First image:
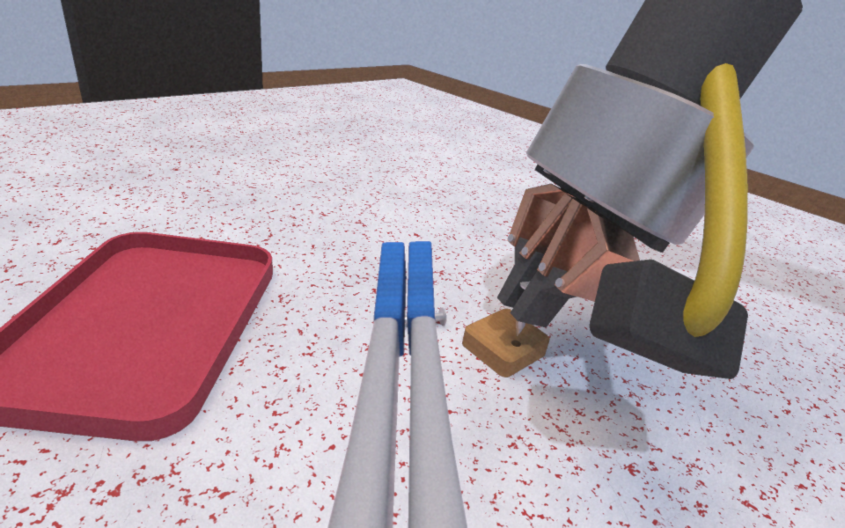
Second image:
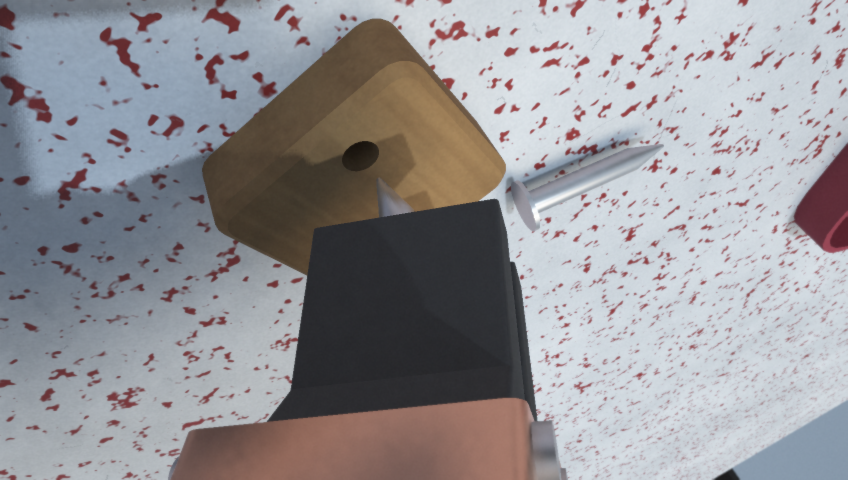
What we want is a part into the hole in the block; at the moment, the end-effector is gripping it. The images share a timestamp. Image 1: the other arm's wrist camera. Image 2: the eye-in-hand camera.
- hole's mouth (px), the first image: [516, 343]
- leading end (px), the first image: [517, 335]
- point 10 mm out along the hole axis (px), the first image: [519, 330]
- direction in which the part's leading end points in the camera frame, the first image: [-0.12, 0.87, 0.47]
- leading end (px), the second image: [378, 179]
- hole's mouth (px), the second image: [360, 156]
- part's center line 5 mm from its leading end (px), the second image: [390, 203]
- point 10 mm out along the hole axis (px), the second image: [382, 200]
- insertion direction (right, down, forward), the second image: [-0.37, -0.72, 0.58]
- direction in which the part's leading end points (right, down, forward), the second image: [-0.37, -0.75, 0.55]
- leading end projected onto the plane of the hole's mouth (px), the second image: [365, 152]
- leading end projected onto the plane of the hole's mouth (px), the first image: [515, 343]
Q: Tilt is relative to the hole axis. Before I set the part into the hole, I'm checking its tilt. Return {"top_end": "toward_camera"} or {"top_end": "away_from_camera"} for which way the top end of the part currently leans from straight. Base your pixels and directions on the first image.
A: {"top_end": "away_from_camera"}
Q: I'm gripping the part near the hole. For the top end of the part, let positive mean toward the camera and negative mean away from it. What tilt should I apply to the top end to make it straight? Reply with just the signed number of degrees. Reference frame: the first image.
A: 2
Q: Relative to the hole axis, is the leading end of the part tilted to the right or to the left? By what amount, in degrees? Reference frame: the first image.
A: right, 1°
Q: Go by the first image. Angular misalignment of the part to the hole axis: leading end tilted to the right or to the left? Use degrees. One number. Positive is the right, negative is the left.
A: +1
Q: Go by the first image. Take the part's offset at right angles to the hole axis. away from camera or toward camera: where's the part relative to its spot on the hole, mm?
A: toward camera, 0.8 mm
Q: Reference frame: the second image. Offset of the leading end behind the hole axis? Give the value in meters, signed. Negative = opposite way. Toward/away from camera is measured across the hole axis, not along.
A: -0.0003
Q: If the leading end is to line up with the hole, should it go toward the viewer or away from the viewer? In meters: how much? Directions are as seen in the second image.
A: away, 0.0003 m
